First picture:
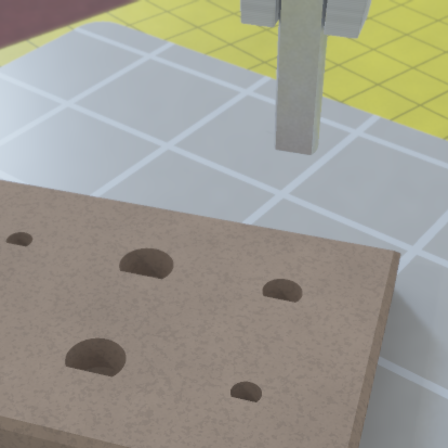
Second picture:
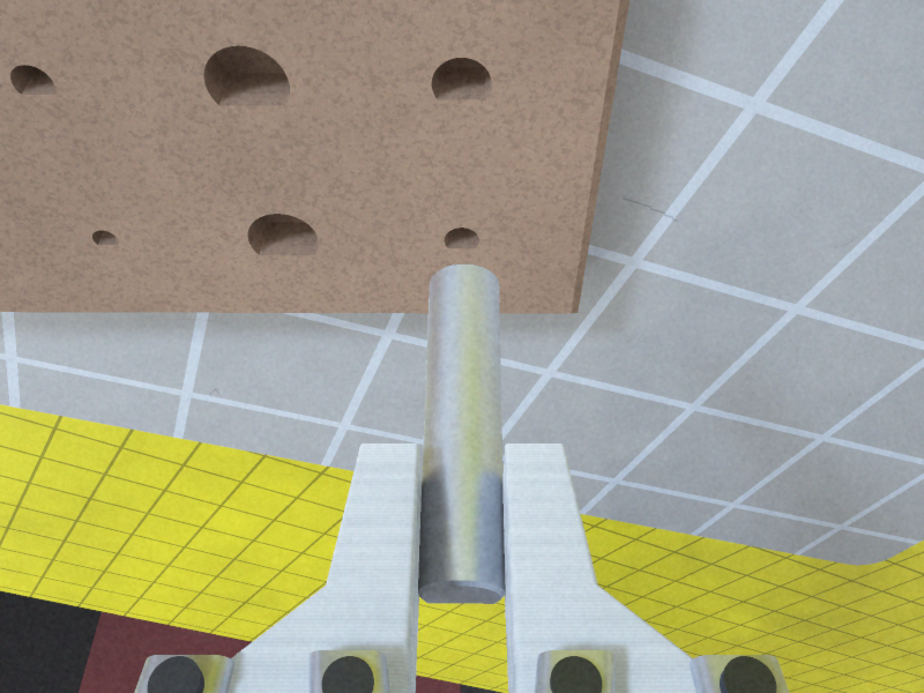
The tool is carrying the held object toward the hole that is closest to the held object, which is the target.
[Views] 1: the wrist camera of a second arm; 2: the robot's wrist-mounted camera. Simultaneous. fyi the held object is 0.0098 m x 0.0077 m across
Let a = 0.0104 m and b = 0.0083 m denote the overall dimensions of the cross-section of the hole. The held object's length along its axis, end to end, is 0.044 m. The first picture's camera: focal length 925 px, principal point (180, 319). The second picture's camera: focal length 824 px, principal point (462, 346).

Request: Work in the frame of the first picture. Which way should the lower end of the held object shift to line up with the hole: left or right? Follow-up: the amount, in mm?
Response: 0.2 mm left
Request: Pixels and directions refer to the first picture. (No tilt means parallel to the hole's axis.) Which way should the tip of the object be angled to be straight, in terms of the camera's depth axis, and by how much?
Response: Toward the camera, 6.0°
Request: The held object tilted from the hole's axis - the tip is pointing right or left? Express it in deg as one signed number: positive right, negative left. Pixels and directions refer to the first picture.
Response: 1.3
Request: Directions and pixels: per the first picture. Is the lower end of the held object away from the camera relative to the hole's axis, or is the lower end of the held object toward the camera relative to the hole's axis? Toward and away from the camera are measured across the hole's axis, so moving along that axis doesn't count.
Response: toward
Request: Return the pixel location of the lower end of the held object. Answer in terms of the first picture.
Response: (295, 146)
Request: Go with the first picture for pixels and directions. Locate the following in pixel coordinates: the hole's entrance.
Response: (282, 291)
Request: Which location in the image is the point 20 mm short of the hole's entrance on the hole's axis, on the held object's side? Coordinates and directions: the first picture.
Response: (287, 229)
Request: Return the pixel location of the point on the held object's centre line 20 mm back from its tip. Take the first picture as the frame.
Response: (300, 68)
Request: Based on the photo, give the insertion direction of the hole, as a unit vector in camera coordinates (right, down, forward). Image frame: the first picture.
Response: [0.01, 0.74, 0.68]
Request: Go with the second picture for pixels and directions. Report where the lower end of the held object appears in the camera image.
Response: (464, 283)
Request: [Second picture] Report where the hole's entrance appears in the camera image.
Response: (461, 84)
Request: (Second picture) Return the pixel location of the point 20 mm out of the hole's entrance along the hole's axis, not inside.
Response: (461, 158)
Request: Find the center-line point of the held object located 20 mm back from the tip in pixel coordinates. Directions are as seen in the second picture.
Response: (463, 409)
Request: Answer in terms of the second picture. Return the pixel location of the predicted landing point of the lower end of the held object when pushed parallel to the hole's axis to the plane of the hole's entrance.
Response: (464, 96)
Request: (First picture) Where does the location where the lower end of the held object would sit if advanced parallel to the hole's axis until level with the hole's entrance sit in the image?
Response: (282, 297)
